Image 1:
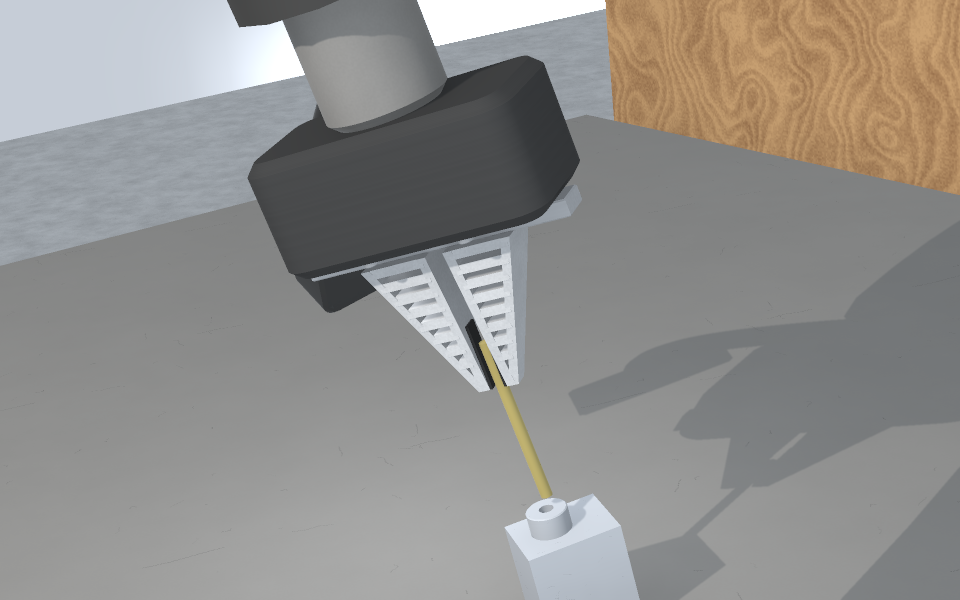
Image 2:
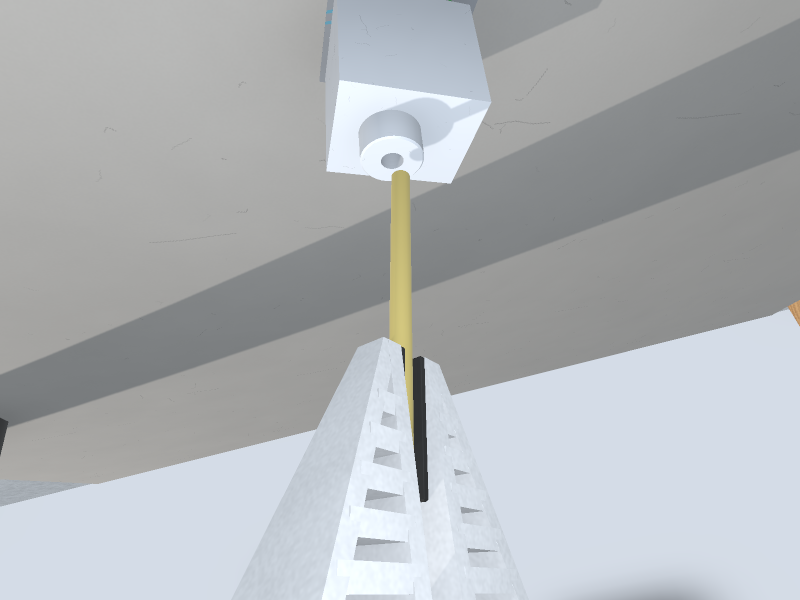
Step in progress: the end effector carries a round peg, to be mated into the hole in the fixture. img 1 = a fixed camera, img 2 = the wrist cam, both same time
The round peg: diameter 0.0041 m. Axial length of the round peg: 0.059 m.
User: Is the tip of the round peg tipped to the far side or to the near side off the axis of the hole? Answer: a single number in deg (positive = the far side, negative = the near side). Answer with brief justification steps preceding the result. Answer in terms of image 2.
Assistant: If it were straight, the round peg would be seen about 50° from end-on
It's seen about 44° from end-on
Its rear end leans 50 - 44 = 6° to the near side, so its tip points to the far side
Final answer: 6
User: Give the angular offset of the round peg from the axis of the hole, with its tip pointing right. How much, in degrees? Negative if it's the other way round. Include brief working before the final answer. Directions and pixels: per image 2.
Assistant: Tip at (400, 177)
30 mm back along its center line: (400, 291)
If it were straight, that would be at (412, 298)
The difference has a component of 11.0 px left
At about 5.21 px/mm, that's 11.0 / 5.21 = 2.1 mm
Its rear end leans asin(2.1 / 30) = 4° that way, so its tip points right
Final answer: 4
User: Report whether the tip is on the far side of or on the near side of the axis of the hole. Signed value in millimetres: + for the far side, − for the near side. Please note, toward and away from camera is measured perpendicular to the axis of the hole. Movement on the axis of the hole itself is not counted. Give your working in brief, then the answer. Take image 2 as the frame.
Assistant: Image 2: tip at (400, 177), hole at (392, 161)
Image 1: tip at (546, 495), hole at (546, 508)
Let g be the gap along the axis, d the offset away from image 2's camera, and s the offset to the right in image 2
s ≈ 1.5 mm
In image 2 it looks 3.6 mm out along the axis: 0.74 g + 0.67 d - 0.01 s = 3.6
In image 1 it looks 4.3 mm out along the axis: 0.88 g - 0.42 d + 0.22 s = 4.3
Solving: g = 4.6 mm, d = 0.3 mm
Final answer: 0.3
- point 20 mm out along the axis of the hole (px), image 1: (532, 457)
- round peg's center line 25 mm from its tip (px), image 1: (521, 431)
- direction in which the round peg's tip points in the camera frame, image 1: [0.36, 0.88, 0.30]
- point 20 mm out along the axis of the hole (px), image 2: (398, 235)
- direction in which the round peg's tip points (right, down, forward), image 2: [0.00, -0.85, 0.52]
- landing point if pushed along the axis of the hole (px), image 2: (399, 161)
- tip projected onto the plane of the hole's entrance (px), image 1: (550, 506)
